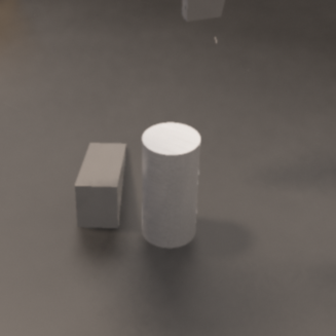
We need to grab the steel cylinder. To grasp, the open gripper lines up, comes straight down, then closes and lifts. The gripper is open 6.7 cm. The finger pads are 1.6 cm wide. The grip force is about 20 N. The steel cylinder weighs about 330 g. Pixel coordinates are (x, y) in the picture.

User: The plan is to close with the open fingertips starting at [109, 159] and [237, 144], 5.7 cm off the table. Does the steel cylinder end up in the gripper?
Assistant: Yes.
